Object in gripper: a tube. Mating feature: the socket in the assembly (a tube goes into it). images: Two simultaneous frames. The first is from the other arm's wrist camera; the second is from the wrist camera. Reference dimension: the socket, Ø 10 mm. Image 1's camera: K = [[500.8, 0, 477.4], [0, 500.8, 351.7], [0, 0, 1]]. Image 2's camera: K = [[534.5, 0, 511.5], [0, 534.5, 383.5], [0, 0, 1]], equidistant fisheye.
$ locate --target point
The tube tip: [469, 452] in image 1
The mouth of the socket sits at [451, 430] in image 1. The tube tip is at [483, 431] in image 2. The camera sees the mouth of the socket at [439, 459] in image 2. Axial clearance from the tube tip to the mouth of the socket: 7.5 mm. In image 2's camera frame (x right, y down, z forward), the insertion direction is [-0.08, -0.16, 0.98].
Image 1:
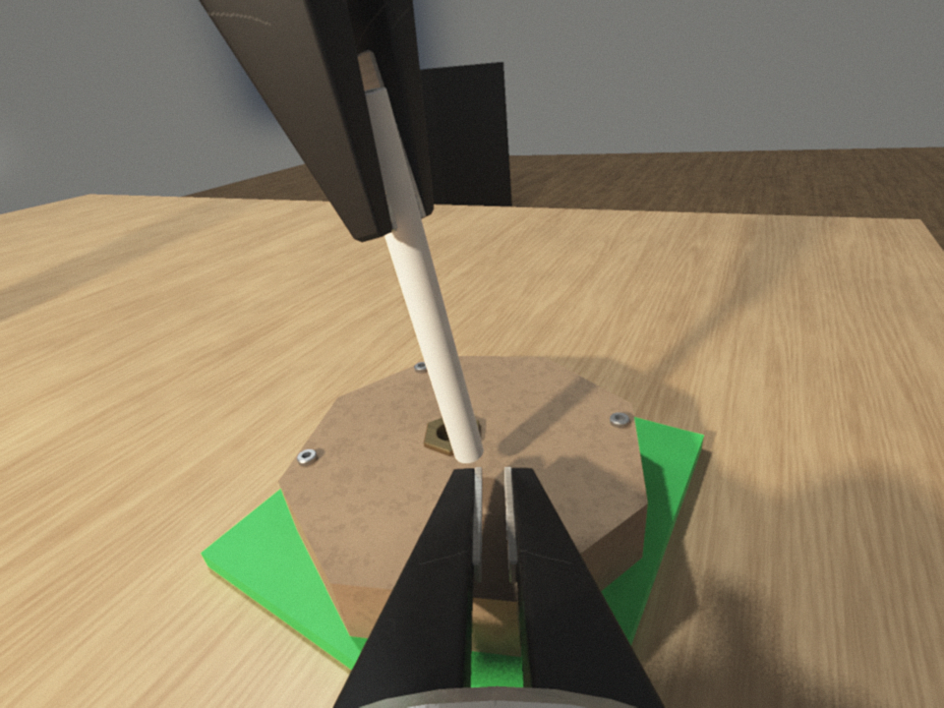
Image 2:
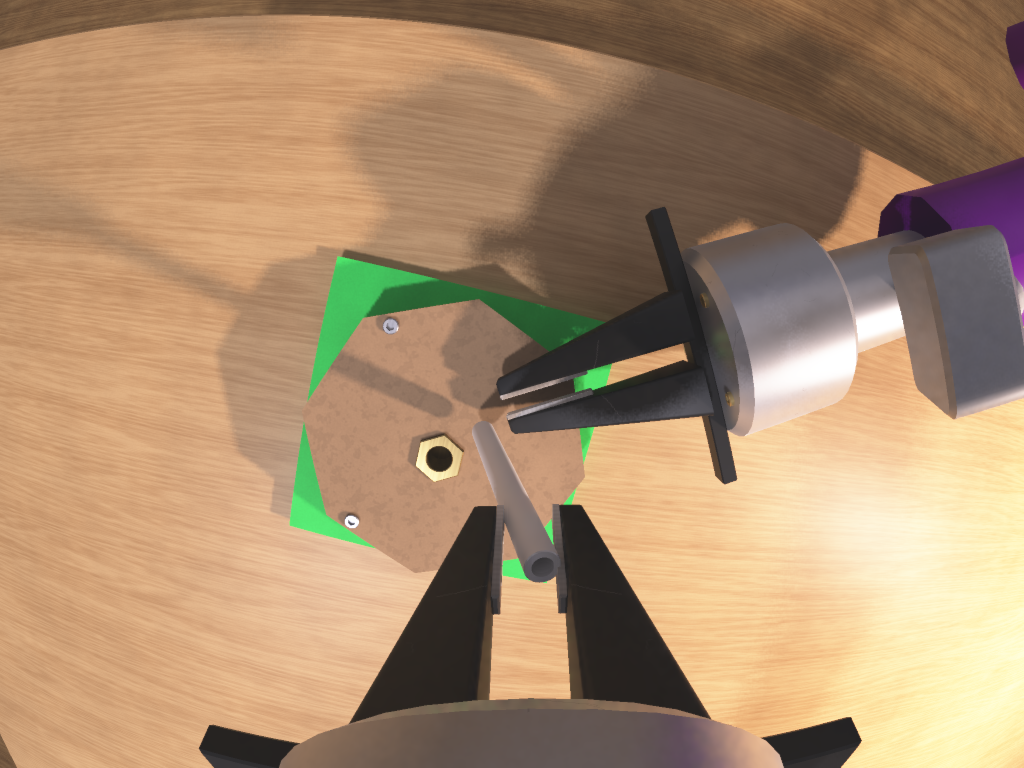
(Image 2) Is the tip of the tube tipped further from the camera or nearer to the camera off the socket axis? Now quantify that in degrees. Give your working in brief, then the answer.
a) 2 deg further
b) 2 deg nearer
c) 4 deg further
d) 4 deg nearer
Tip at [483, 431]
50 mm back along its center line: [507, 487]
If it were straight, that would be at [487, 476]
The difference has a component of 10.7 px further from the camera
At about 3.4 px/mm, that's 10.7 / 3.4 = 3.1 mm
Its tail end leans asin(3.1 / 50) = 4° that way, so its tip points nearer to the camera
So: d
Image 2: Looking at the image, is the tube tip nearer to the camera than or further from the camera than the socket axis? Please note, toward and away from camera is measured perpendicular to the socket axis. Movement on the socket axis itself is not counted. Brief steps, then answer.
Image 2: tip at [483, 431], socket at [439, 459]
Image 1: tip at [469, 452], socket at [451, 430]
Let g be the gap along the axis, d the offset away from image 2's camera, and s the offset to the right in image 2
s ≈ 15.7 mm
In image 2 it looks -12.9 mm out along the axis: 0.3 g + 0.95 d - 0.12 s = -12.9
In image 1 it looks -6.7 mm out along the axis: 0.79 g + 0.31 d - 0.53 s = -6.7
Solving: g = 7.5 mm, d = -14.0 mm
So: nearer
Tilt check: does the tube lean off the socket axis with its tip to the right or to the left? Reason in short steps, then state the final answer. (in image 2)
Tip at [483, 431]
50 mm back along its center line: [507, 487]
If it were straight, that would be at [487, 476]
The difference has a component of 21.2 px to the right
At about 3.62 px/mm, that's 21.2 / 3.62 = 5.9 mm
Its tail end leans asin(5.9 / 50) = 7° that way, so its tip points to the left
So: left
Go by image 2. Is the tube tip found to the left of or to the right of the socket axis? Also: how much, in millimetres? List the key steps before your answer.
Tip at [483, 431], socket at [439, 459]
Gap along the axis ≈ 7.5 mm
Pushed straight in, it lands at [482, 426]
Its miss has a component of 41.1 px to the right
Scale that way ≈ 2.62 px/mm
Offset = 41.1 / 2.62 = 15.7 mm
So: right, 15.7 mm
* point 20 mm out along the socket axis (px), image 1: [443, 378]
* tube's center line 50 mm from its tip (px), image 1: [423, 296]
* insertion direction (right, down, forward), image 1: [0.09, 0.87, 0.49]
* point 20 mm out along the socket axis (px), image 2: [435, 475]
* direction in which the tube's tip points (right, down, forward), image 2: [-0.19, -0.23, 0.96]
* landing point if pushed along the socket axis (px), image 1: [471, 472]
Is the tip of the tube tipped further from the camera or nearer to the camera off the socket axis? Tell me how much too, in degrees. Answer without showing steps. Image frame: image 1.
further, 4 deg
